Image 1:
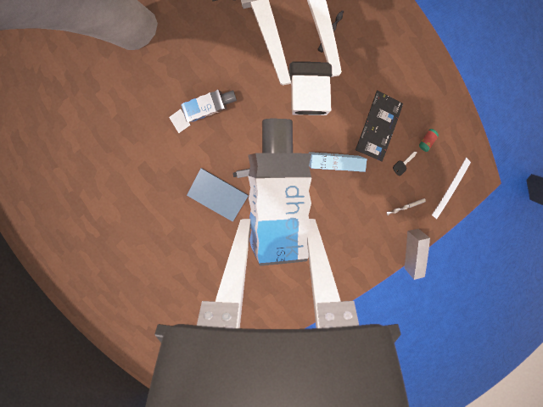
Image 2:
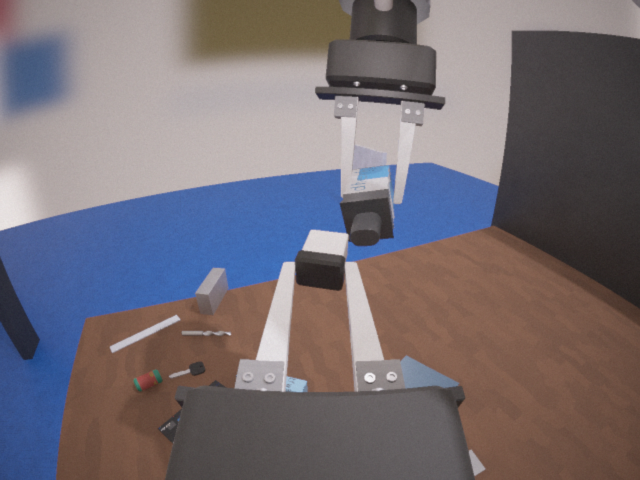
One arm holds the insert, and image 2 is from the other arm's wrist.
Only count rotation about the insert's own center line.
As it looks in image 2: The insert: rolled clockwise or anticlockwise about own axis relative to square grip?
Anticlockwise
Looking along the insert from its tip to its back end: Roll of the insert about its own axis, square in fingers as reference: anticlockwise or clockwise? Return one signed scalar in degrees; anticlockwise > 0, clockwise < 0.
+14.2
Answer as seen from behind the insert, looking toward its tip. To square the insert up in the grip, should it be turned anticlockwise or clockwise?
Anticlockwise
